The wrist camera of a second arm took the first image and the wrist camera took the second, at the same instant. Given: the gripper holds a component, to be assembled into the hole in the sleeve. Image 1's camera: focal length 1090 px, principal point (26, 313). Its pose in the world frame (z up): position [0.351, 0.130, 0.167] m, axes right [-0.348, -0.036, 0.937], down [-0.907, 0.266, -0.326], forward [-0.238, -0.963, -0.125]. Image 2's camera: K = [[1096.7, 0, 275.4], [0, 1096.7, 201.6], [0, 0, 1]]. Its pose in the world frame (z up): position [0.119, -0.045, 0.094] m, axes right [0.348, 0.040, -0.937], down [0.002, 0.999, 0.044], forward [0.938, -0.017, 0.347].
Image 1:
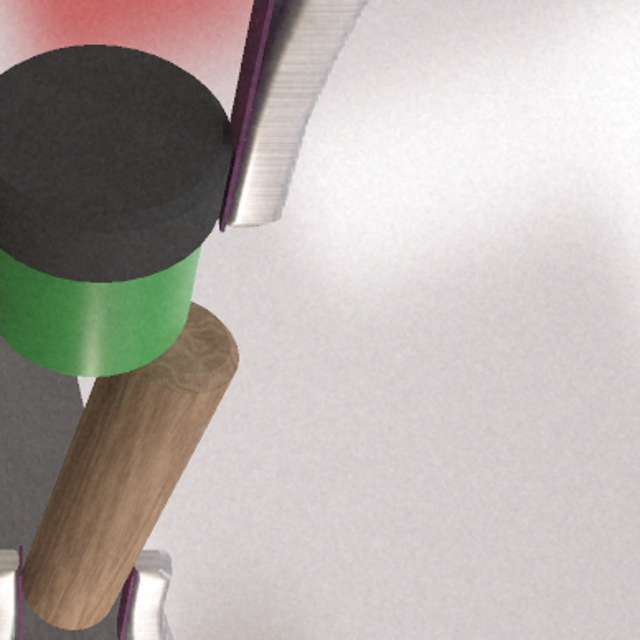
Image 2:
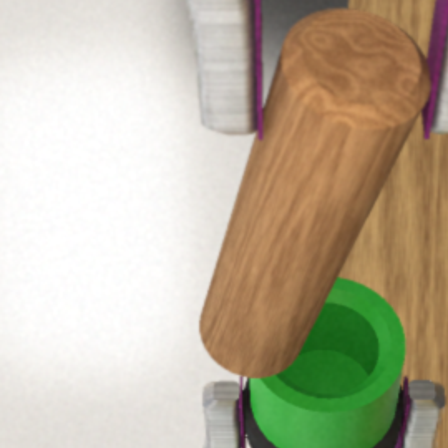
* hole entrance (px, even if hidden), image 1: (87, 292)
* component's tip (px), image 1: (181, 334)
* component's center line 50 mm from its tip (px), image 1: (99, 516)
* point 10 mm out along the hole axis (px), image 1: (84, 333)
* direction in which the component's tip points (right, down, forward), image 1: [0.19, -0.67, -0.72]
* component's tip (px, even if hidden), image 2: (250, 333)
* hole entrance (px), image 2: (326, 341)
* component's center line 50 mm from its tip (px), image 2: (311, 180)
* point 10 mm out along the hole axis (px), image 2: (328, 312)
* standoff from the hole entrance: 6.9 mm
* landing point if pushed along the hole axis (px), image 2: (250, 353)
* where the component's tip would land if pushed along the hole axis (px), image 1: (187, 305)

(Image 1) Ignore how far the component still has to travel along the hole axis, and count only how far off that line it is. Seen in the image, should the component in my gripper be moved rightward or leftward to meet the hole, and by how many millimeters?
Leftward, 14.3 mm

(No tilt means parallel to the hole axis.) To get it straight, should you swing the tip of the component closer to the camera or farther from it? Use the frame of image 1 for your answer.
closer

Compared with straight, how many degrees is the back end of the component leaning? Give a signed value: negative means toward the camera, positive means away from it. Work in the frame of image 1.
-7°

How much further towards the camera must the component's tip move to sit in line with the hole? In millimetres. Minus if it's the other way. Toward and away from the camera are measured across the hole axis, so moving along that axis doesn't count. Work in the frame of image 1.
-0.1

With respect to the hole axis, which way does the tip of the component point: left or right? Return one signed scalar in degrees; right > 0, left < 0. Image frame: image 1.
10

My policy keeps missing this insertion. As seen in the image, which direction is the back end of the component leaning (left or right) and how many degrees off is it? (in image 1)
Left, 10 degrees
